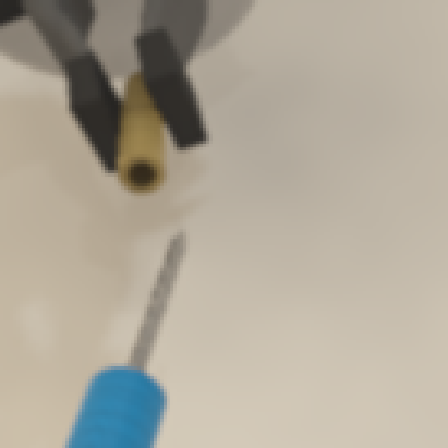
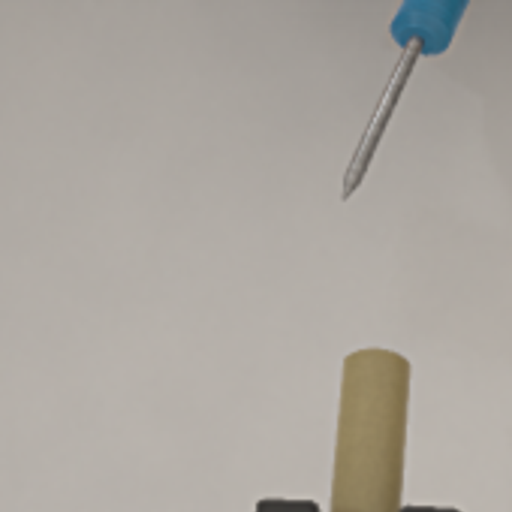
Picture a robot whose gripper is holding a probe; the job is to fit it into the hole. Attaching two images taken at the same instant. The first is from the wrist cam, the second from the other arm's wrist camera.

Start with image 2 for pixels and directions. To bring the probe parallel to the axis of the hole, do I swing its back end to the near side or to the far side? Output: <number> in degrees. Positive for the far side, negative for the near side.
0
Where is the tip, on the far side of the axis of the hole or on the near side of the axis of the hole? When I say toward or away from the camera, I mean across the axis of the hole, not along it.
Far side
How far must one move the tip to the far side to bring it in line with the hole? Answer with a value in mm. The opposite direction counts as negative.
-2
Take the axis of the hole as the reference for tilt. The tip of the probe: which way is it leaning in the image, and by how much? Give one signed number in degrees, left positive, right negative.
13°
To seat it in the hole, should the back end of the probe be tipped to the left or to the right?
left
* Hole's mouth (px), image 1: [141, 174]
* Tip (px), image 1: [182, 232]
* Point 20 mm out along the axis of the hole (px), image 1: [140, 221]
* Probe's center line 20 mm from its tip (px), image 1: [157, 305]
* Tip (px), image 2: [343, 200]
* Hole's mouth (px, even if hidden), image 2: [377, 362]
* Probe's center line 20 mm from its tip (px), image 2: [385, 108]
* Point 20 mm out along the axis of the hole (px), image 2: [387, 235]
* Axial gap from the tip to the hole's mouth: 27 mm
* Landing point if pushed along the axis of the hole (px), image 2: [325, 364]
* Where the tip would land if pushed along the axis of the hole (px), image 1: [178, 167]
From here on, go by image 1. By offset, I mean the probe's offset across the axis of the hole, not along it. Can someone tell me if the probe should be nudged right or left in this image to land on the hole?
It should be nudged left.
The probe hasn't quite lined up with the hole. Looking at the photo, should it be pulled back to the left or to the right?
It should be pulled back to the left.
